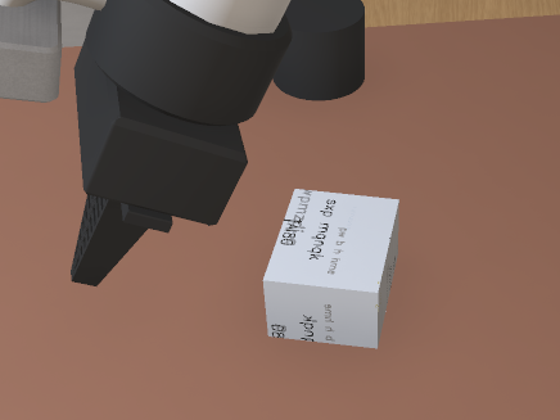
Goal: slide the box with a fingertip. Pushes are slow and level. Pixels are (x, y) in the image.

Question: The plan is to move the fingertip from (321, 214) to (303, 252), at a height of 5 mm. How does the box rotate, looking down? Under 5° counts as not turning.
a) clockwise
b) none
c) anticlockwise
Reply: c
